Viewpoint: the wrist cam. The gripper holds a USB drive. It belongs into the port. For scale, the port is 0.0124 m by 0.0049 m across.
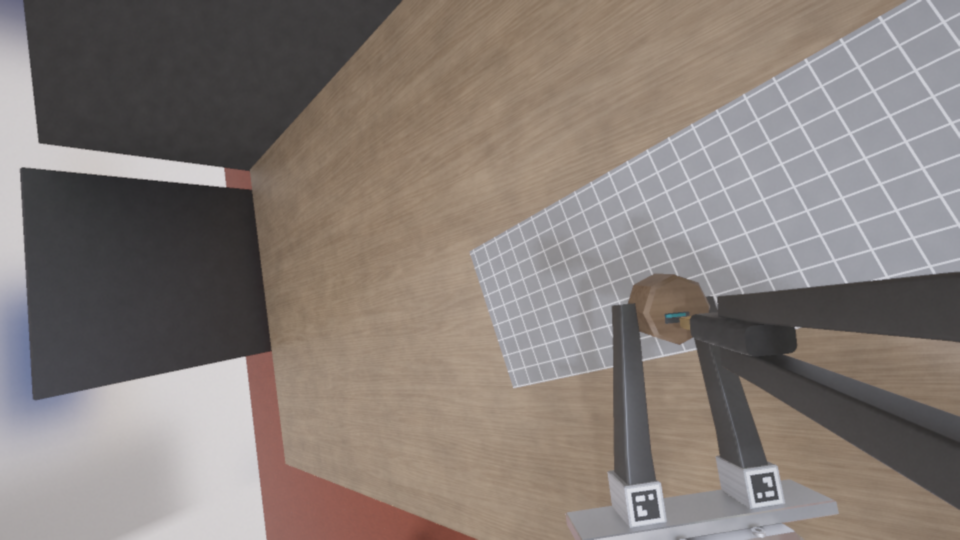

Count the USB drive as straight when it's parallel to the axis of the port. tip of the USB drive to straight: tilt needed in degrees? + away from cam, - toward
-5°
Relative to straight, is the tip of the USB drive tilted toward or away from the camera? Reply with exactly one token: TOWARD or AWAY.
AWAY
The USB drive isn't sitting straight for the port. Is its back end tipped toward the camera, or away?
Toward
